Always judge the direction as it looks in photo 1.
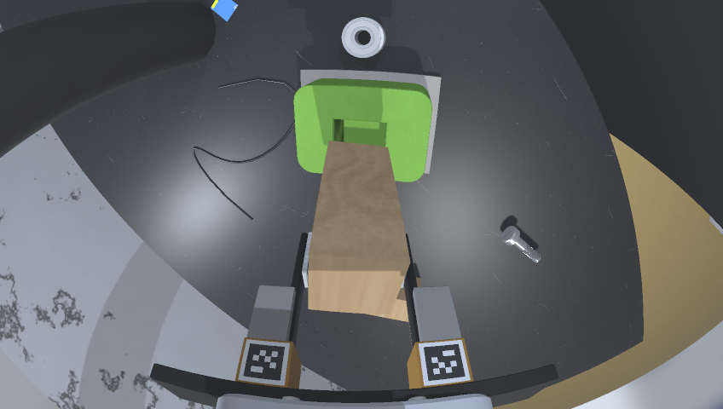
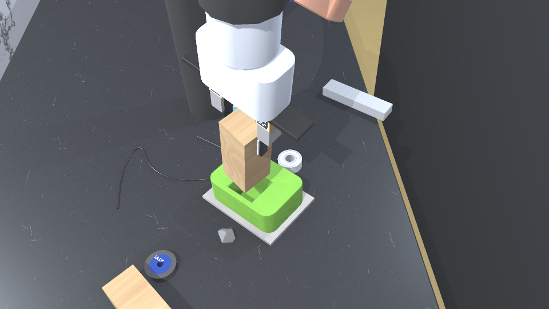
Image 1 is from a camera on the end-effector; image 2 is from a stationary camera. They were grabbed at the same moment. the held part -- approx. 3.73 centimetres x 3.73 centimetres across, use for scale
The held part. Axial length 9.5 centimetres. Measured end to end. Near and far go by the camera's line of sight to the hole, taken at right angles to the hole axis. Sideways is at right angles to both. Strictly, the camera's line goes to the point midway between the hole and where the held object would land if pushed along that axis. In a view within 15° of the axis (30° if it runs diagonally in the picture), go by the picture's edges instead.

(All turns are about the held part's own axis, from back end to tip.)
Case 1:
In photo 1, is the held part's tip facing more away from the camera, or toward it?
away

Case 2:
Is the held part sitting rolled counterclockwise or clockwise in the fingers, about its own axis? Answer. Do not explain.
clockwise

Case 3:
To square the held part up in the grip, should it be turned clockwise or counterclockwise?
counterclockwise
